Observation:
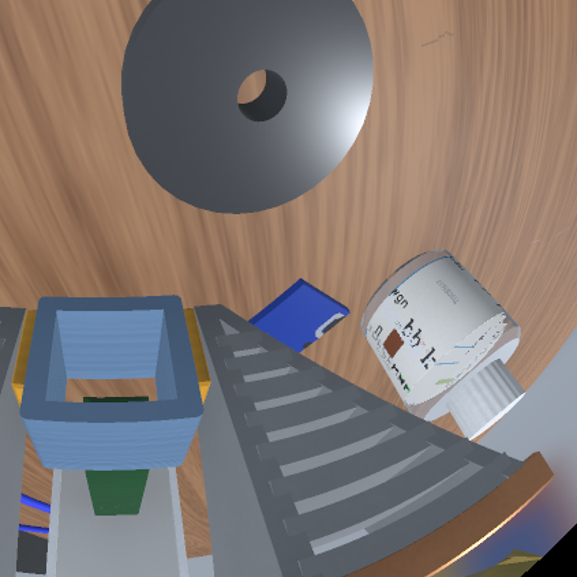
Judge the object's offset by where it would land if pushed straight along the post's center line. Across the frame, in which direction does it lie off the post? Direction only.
left
